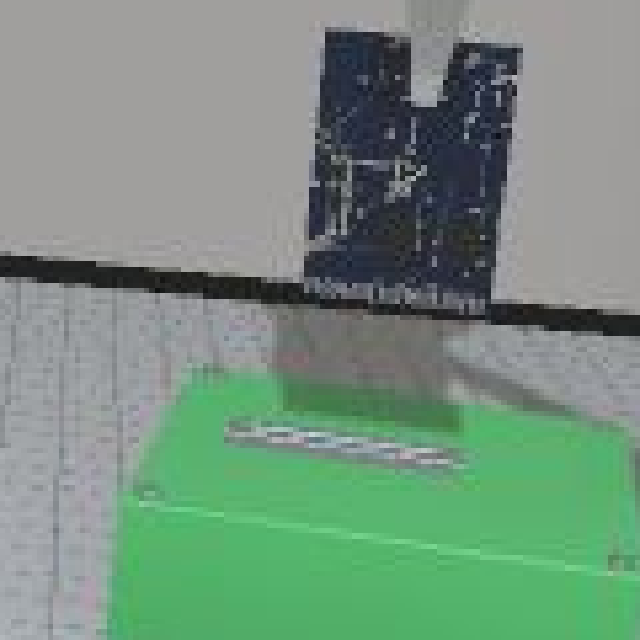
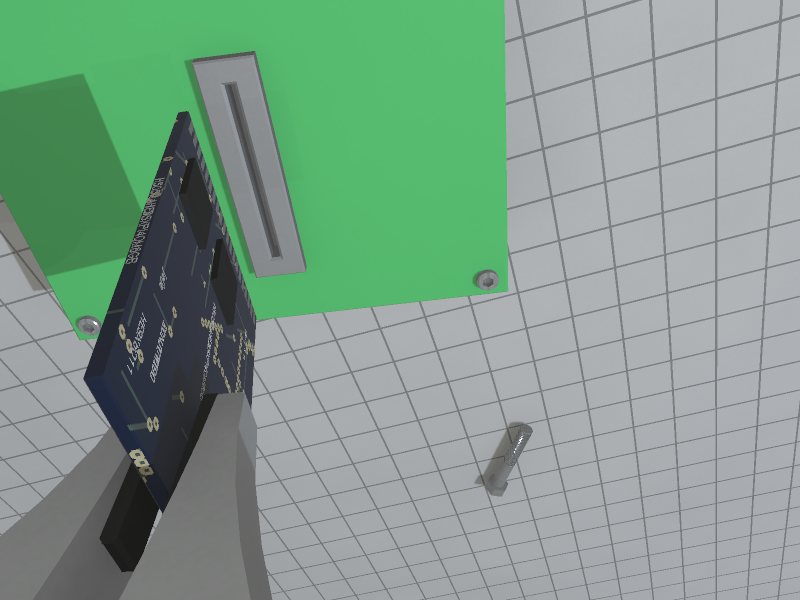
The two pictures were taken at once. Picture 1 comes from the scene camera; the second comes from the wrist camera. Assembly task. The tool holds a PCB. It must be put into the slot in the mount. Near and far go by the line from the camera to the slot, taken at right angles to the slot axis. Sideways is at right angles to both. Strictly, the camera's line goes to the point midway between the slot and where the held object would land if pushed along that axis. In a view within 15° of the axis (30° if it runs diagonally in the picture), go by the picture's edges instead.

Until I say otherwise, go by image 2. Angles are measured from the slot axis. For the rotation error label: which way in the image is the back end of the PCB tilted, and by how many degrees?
Right, 6°
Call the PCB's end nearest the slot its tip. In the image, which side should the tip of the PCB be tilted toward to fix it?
Right
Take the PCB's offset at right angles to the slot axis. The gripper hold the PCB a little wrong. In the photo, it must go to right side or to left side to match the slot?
Right side
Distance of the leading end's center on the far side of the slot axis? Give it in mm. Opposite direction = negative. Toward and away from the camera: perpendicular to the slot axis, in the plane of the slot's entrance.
-6.4
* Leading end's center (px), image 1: (394, 303)
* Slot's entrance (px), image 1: (344, 439)
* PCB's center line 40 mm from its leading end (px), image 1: (413, 128)
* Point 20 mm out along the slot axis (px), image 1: (355, 354)
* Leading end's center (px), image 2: (221, 225)
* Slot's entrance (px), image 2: (254, 179)
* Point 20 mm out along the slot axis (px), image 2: (240, 224)
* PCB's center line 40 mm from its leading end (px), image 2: (197, 386)
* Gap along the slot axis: 32.7 mm
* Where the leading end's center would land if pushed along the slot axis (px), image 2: (249, 149)
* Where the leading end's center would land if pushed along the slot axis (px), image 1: (376, 445)
